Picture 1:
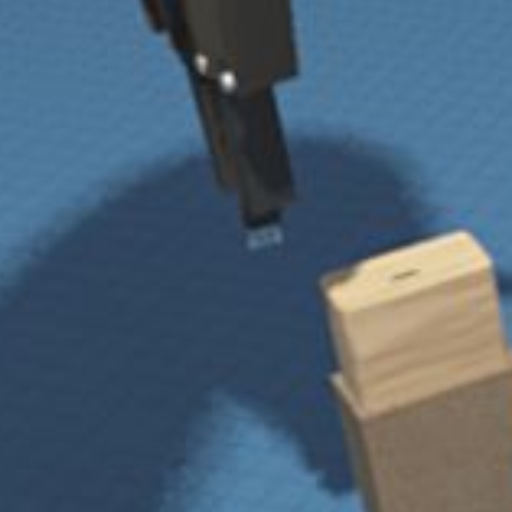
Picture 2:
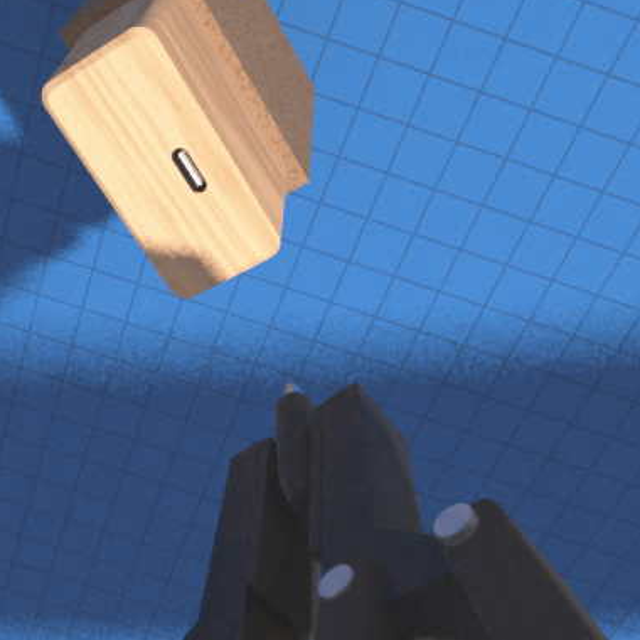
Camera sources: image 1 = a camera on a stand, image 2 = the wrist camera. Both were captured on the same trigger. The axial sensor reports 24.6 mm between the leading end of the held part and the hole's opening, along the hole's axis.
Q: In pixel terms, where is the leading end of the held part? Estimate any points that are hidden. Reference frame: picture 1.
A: [264, 243]
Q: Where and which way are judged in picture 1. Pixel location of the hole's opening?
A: [405, 275]
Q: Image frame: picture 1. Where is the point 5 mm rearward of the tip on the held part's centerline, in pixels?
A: [263, 228]
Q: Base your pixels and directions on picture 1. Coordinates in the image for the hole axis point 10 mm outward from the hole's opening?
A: [398, 245]
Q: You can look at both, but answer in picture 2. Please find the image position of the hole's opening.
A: [189, 170]
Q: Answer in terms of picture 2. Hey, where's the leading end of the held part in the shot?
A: [301, 401]
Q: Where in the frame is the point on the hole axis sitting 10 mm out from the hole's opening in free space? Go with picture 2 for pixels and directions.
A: [182, 193]
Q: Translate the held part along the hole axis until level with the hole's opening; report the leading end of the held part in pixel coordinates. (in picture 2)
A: [305, 329]
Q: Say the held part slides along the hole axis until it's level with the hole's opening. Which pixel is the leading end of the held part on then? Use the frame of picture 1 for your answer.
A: [283, 319]
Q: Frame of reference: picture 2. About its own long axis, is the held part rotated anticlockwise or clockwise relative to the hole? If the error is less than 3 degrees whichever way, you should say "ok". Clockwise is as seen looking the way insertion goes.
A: anticlockwise
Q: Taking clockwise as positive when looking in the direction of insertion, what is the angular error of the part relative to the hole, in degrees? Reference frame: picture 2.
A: -8°
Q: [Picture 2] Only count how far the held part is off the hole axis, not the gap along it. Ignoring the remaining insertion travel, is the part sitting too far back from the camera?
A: Yes.
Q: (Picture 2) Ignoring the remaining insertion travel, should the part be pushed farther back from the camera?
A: No.
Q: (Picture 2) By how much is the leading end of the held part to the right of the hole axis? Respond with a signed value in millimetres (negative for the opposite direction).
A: 25
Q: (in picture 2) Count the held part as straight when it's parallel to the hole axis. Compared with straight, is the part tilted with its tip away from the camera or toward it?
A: It's tilted with its tip away from the camera.
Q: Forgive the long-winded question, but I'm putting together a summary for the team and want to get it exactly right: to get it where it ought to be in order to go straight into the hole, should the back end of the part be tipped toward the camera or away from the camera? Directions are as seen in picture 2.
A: Away
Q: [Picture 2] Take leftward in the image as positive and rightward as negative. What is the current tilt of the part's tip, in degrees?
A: 3°
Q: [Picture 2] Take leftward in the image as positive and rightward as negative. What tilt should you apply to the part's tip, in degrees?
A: -3°
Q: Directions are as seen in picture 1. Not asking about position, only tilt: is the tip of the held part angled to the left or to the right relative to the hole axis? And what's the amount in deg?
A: left, 7 degrees
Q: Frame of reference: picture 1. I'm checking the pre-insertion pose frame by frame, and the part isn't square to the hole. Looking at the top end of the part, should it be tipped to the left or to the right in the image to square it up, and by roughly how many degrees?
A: To the left, about 7°
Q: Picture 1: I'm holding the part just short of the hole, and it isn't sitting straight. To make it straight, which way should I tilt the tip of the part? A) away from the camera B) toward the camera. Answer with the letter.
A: B
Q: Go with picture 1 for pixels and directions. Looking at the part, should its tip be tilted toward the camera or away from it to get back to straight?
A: toward
